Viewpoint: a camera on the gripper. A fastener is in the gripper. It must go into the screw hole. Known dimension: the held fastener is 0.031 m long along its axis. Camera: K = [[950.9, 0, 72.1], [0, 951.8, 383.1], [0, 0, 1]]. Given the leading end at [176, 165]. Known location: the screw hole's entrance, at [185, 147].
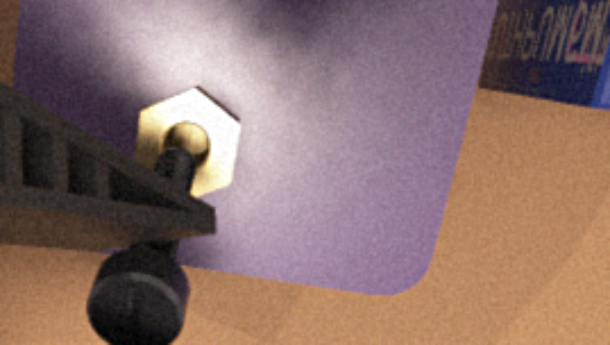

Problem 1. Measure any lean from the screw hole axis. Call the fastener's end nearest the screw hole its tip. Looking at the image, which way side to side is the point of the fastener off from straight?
Right
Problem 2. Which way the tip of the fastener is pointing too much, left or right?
It points too much to the right.
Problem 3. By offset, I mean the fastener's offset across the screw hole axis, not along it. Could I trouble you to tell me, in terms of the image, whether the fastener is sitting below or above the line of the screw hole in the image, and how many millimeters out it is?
Below, 2 mm
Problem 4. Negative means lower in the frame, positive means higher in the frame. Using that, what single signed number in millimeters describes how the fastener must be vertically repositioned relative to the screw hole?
+2 mm
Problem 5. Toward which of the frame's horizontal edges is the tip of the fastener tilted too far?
Toward the top edge
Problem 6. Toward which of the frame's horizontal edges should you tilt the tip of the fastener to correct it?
Toward the bottom edge
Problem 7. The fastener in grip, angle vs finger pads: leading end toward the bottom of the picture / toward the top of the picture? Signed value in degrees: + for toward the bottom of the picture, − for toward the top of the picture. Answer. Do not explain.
-37.8
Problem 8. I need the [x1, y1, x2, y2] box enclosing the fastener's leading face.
[156, 146, 197, 183]
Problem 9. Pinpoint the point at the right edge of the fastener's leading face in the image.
[197, 165]
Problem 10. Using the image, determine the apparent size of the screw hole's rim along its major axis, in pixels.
48
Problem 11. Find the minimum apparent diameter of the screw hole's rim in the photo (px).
46
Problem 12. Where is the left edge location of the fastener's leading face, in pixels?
[156, 164]
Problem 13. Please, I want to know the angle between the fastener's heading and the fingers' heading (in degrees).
46.4
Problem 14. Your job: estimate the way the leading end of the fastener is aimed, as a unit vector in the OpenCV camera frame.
[0.21, -0.63, 0.74]
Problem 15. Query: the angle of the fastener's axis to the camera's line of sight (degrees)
27.8
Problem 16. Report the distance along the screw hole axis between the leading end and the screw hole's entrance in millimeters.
Can't tell exactly when looking along the axis: probably 0 to 12 mm. A look from the side would settle it.
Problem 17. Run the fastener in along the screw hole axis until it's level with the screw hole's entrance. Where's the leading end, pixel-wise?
[177, 164]
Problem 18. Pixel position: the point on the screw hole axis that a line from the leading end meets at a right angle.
[184, 148]
